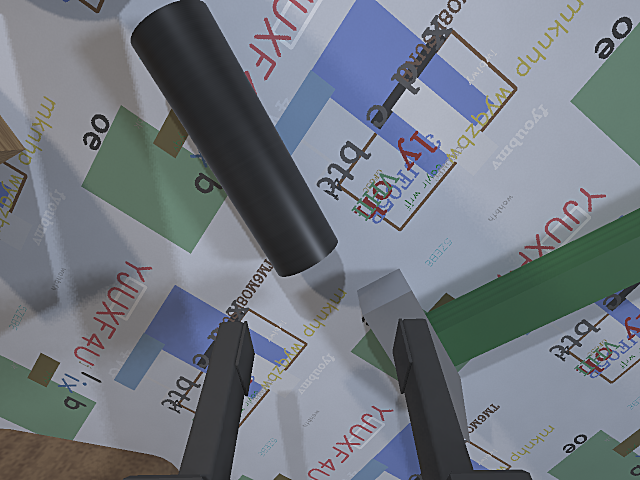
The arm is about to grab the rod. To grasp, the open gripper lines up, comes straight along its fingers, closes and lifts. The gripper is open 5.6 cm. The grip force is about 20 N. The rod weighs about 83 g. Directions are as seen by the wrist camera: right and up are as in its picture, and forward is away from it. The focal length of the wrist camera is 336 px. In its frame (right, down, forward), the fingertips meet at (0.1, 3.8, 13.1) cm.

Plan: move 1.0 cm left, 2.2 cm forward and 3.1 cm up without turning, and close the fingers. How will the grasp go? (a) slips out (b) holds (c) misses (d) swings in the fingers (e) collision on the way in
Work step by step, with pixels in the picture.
Open fingertips: (239, 255) and (362, 253)
Their height above the table: 2.4 cm
Way in: clear.
The fingers overlap it by 1.0 cm from their tips.
They meet a corner or a slope.
That's too steep for friction to hold.
Answer: a

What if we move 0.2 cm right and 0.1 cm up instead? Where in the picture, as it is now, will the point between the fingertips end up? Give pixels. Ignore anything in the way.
(329, 333)

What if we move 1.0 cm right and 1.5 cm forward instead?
(345, 326)
